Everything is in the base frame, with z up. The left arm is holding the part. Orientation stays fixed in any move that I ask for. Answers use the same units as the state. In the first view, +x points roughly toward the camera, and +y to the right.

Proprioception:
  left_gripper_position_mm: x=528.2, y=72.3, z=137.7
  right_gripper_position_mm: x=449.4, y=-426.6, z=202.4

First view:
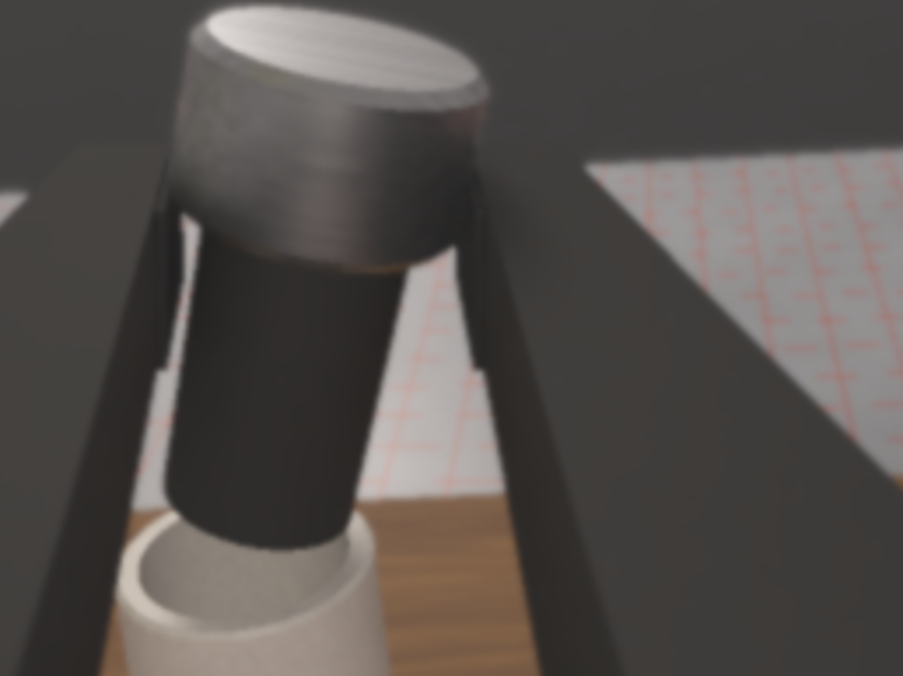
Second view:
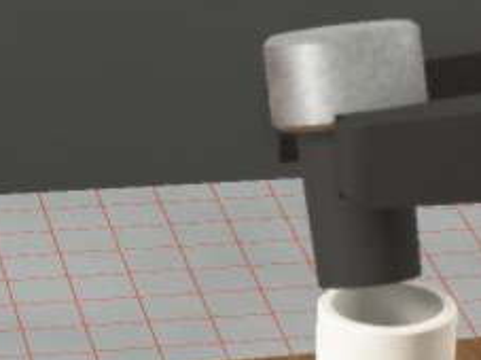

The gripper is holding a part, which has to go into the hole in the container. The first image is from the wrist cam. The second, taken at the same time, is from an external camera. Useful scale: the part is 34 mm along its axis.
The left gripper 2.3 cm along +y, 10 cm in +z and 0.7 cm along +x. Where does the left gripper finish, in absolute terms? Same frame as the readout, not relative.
x=535.2, y=95.3, z=237.7
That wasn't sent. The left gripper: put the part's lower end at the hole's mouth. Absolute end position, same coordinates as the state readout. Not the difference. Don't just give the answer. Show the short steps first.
Now at x=528.2, y=72.3, z=137.7
Move by x=2.0, y=-1.5, z=-3.2
x: 528.2 + 2.0 = 530.2
y: 72.3 - 1.5 = 70.8
z: 137.7 - 3.2 = 134.5
=> x=530.2, y=70.8, z=134.5
